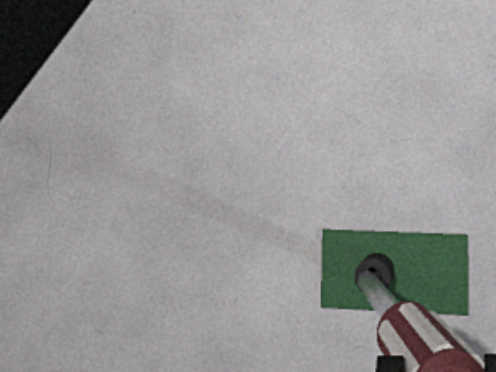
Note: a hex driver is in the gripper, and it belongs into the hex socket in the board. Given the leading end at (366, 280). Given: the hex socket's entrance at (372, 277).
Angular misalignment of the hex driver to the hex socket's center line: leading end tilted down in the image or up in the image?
down
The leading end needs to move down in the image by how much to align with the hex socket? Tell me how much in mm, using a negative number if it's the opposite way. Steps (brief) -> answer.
Leading end at (366, 280), hex socket at (372, 277)
Gap along the axis ≈ 1.4 mm
Pushed straight in, it lands at (367, 279)
Its miss has a component of 1.9 px down in the image
Scale that way ≈ 2.26 px/mm
Offset = 1.9 / 2.26 = 0.8 mm
Final answer: -0.8
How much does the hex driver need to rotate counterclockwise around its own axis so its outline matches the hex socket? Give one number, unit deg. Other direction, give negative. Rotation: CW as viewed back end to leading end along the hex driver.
0
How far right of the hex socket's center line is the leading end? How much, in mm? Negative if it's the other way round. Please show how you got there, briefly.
Leading end at (366, 280), hex socket at (372, 277)
Gap along the axis ≈ 1.4 mm
Pushed straight in, it lands at (367, 279)
Its miss has a component of 5.1 px left
Scale that way ≈ 2.16 px/mm
Offset = 5.1 / 2.16 = 2.4 mm
Final answer: -2.4
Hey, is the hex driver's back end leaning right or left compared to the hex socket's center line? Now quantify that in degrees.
21 degrees right
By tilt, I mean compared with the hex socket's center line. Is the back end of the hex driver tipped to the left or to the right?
right
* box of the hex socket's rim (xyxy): [363, 266, 381, 287]
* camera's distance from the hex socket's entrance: 32.2 cm
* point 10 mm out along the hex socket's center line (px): (368, 283)
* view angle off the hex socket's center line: 18 degrees
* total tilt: 21 degrees
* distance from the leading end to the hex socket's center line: 2.5 mm
